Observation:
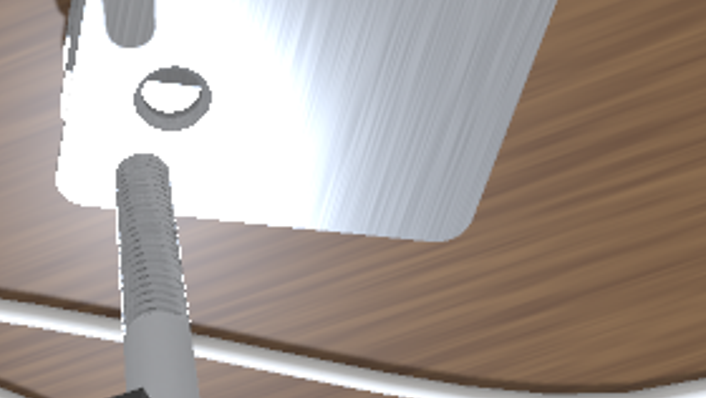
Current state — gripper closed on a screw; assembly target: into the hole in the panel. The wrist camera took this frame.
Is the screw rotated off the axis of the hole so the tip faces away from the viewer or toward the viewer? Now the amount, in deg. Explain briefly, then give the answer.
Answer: If it were straight, the screw would be seen about 40° from end-on
It's seen about 38° from end-on
Its rear end leans 40 - 38 = 2° toward the viewer, so its tip points away from the viewer
Answer: 2° away
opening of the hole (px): [172, 99]
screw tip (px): [142, 174]
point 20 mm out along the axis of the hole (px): [183, 184]
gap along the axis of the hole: 16.2 mm
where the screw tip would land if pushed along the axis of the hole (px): [137, 106]
